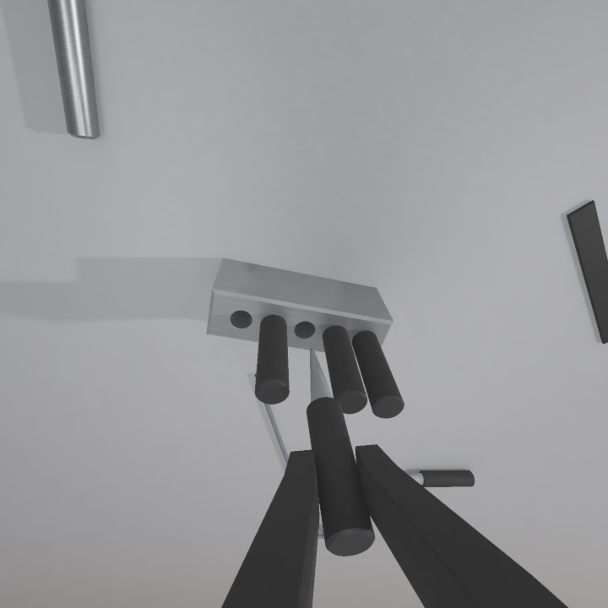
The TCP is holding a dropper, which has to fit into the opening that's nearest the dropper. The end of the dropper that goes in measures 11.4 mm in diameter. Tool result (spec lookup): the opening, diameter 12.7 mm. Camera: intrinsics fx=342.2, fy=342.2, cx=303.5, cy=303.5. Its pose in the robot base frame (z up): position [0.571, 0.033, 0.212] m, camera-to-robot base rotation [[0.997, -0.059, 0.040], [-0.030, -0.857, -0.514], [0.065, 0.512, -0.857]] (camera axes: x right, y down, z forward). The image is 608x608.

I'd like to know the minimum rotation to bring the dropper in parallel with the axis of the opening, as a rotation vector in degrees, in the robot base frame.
[0, -2, 0]

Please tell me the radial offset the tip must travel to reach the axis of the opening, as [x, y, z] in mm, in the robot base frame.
[-2.6, -0.4, 0.0]

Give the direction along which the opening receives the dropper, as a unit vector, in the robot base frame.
[0.00, 0.00, -1.00]

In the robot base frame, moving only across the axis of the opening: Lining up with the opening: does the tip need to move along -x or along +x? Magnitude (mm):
-x, 2.6 mm

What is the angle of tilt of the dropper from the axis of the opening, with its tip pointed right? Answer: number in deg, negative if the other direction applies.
-2.3

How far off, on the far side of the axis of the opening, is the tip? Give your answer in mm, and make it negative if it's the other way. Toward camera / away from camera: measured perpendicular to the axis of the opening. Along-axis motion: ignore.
-0.2
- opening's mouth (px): (304, 330)
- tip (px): (311, 349)
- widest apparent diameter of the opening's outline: 21 px
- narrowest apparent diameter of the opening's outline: 17 px
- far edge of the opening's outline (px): (305, 338)
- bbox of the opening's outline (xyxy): [294, 321, 315, 338]
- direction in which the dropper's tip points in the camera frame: [-0.11, -0.51, 0.85]
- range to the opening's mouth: 20.5 cm
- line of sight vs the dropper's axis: 39.0 degrees
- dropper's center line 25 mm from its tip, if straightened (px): (316, 381)
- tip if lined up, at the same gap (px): (307, 350)
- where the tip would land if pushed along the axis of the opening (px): (309, 329)
